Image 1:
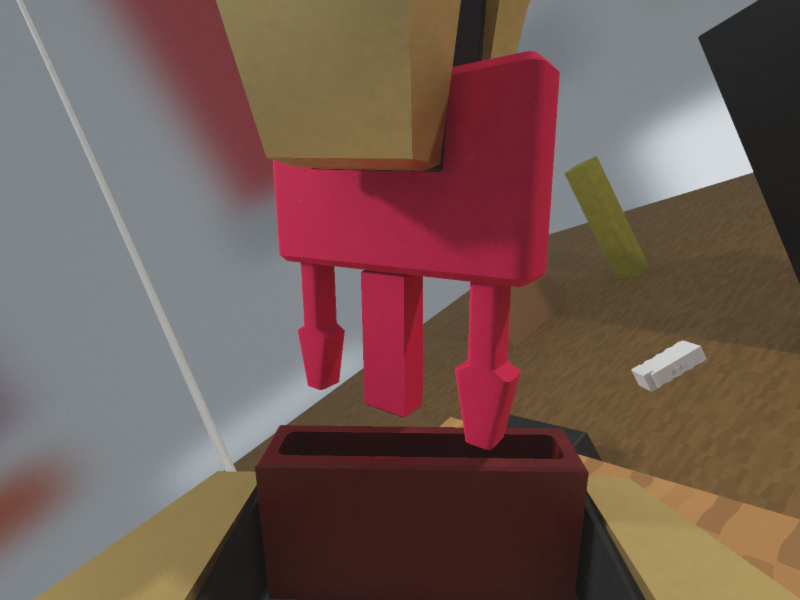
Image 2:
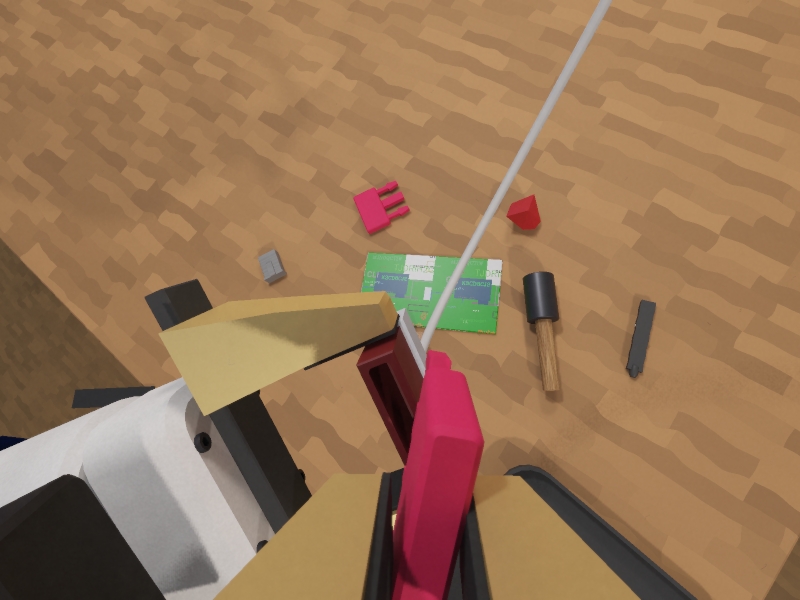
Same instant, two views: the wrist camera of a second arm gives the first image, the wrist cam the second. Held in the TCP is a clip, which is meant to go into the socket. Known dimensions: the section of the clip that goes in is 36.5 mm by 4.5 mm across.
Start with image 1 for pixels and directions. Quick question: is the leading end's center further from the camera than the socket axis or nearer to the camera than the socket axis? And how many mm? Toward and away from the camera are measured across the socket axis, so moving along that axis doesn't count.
Further, 5.6 mm
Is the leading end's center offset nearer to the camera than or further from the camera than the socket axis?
Further
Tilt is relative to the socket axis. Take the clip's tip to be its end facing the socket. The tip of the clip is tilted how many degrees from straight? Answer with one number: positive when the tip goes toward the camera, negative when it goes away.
+2°
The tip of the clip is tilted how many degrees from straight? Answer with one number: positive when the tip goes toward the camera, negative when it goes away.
+2°
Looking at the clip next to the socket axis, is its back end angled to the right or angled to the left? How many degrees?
0°
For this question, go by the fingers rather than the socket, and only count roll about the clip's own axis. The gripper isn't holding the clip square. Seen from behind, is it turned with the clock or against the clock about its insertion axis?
It's turned with the clock.
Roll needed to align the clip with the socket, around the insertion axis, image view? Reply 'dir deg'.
ccw 34
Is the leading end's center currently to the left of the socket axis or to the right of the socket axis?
Left
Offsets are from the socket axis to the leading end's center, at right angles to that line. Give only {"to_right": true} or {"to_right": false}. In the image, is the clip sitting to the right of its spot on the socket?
{"to_right": false}
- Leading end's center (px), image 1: x=393, y=407
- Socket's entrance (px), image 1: x=419, y=444
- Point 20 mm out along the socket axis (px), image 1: x=419, y=302
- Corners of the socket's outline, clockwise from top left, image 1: x=288, y=431, x=553, y=434, x=566, y=459, x=275, y=454
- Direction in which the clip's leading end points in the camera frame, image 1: [0.01, 0.98, 0.22]
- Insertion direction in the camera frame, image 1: [0.01, 0.97, 0.25]
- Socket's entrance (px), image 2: x=409, y=433
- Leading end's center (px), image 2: x=424, y=417
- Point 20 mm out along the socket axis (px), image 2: x=404, y=485
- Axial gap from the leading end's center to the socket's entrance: 2.6 mm
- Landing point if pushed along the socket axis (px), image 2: x=424, y=412
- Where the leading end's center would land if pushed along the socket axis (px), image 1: x=393, y=422
